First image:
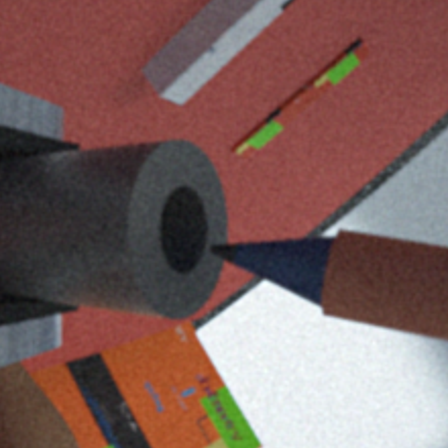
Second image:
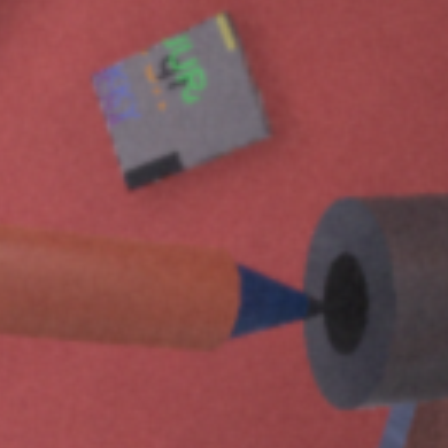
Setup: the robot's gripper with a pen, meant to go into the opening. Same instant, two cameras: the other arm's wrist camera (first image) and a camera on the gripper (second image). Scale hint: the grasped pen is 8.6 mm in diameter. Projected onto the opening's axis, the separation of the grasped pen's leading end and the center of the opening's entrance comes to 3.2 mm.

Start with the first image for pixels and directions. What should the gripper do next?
Swing the pen's rear end 9° up in the image and 8° closer to the camera, pivoting on its leading end. Shift the pen 2.0 mm up in the image. Then slide it straight in.
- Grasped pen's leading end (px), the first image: [211, 249]
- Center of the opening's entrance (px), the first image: [185, 229]
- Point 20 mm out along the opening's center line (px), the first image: [373, 231]
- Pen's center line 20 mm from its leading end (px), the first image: [406, 286]
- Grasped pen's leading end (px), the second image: [325, 308]
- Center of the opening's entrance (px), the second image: [344, 304]
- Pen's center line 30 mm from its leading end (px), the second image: [29, 282]
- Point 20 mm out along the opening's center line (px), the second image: [152, 314]
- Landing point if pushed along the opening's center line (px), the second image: [354, 306]
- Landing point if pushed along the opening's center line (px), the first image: [185, 248]
